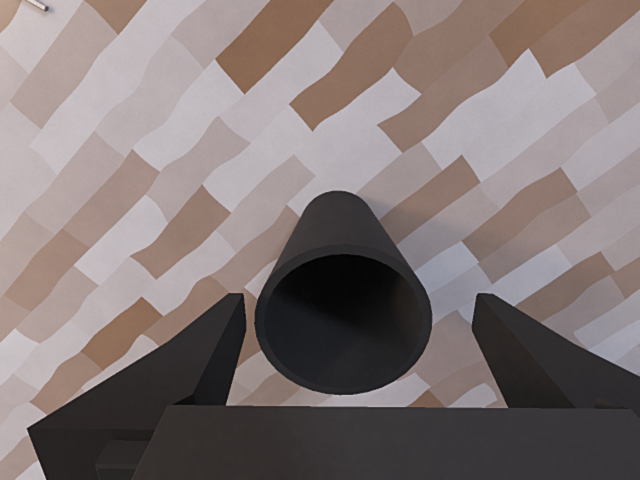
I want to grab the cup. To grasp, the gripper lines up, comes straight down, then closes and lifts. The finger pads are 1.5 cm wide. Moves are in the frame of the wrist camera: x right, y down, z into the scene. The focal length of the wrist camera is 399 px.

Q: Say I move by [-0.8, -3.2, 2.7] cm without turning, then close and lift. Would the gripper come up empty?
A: Yes.

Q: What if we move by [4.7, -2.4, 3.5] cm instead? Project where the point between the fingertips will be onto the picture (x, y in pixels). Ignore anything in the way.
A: [461, 241]

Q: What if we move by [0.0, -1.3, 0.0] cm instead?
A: [358, 271]

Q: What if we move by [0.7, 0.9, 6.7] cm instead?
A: [359, 305]

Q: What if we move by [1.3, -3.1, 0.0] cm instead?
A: [395, 219]

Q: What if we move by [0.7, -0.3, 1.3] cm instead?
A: [374, 296]

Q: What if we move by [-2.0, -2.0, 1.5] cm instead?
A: [303, 250]

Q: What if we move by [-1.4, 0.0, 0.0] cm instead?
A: [316, 310]

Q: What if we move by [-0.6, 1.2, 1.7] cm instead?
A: [338, 335]
